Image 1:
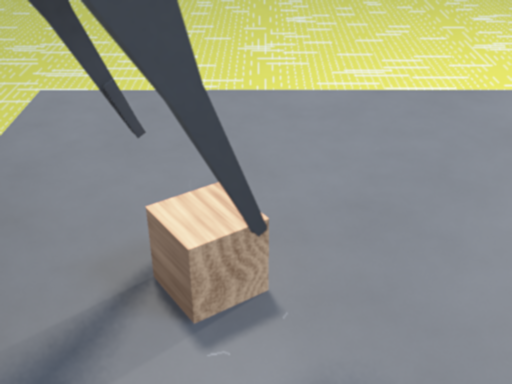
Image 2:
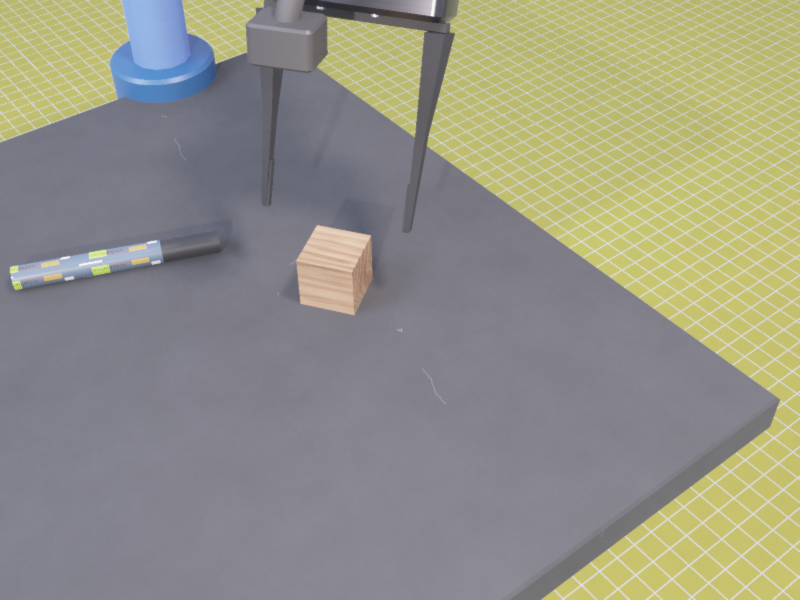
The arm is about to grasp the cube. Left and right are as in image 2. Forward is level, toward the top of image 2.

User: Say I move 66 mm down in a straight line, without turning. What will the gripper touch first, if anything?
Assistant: The table
